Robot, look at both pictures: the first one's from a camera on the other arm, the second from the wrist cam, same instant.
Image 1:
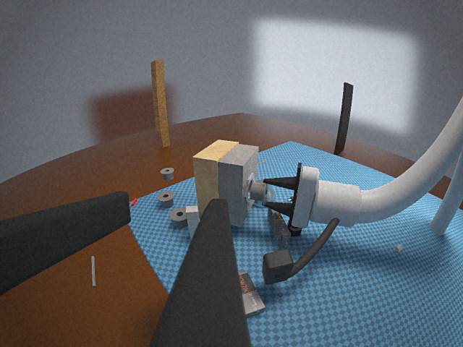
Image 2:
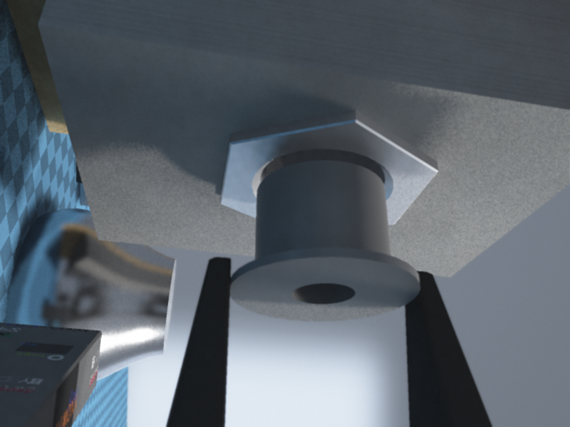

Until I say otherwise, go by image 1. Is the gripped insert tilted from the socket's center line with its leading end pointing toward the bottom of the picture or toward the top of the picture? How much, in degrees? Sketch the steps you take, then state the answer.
Leading end at (252, 190)
20 mm back along its center line: (263, 192)
If it were straight, that would be at (263, 193)
The difference has a component of 0.3 px toward the top of the picture
At about 0.56 px/mm, that's 0.3 / 0.56 = 0.5 mm
Its back end leans asin(0.5 / 20) = 1° that way, so its leading end points toward the bottom of the picture
Answer: 1 degree down
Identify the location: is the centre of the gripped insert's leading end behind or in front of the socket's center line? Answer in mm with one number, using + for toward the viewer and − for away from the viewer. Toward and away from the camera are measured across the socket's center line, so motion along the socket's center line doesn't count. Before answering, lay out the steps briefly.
Image 1: leading end at (252, 190), socket at (250, 188)
Image 2: leading end at (320, 195), socket at (322, 189)
Let g be the gap along the axis, d the offset away from image 1's camera, and s the offset downward in image 1
s ≈ 3.5 mm
In image 1 it looks 3.7 mm out along the axis: 0.98 g + 0.22 d = 3.7
In image 2 it looks -0.4 mm across the axis (right is positive): -0.73 d - 0.68 s = -0.4
Solving: g = 4.4 mm, d = -2.7 mm
Answer: 2.7
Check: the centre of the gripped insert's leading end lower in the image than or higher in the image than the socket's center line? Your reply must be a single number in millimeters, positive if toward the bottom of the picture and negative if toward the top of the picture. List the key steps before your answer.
Leading end at (252, 190), socket at (250, 188)
Gap along the axis ≈ 4.3 mm
Pushed straight in, it lands at (250, 190)
Its miss has a component of 1.9 px toward the bottom of the picture
Scale that way ≈ 0.55 px/mm
Offset = 1.9 / 0.55 = 3.5 mm
Answer: 3.5
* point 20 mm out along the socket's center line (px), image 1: (261, 190)
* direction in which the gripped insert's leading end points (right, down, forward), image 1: [-0.93, -0.14, 0.35]
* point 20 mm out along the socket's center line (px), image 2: (321, 260)
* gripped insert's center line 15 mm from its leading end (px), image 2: (322, 250)
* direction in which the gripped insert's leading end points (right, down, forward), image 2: [0.00, -0.89, 0.46]
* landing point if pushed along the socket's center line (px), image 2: (320, 180)
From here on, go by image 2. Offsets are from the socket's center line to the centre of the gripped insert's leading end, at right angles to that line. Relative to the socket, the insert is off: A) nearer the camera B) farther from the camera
A
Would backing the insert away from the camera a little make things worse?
No
